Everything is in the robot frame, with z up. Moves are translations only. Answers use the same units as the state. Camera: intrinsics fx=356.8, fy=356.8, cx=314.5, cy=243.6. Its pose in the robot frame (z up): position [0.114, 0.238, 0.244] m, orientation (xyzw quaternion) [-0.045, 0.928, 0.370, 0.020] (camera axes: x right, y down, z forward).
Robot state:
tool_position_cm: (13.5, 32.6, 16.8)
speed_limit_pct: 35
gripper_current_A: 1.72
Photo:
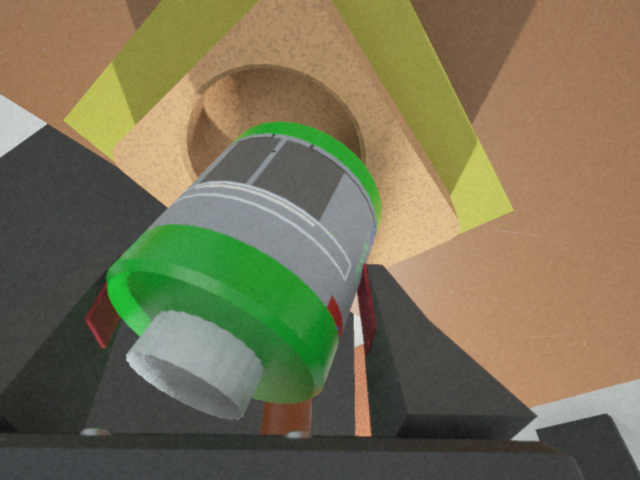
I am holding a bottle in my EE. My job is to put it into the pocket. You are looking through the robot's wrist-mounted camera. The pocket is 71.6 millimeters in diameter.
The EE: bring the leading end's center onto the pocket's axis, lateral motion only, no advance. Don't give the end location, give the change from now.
(1.3, -0.7, 0.0)
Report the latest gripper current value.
1.72 A
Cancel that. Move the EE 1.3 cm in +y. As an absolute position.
(13.5, 33.9, 16.8)
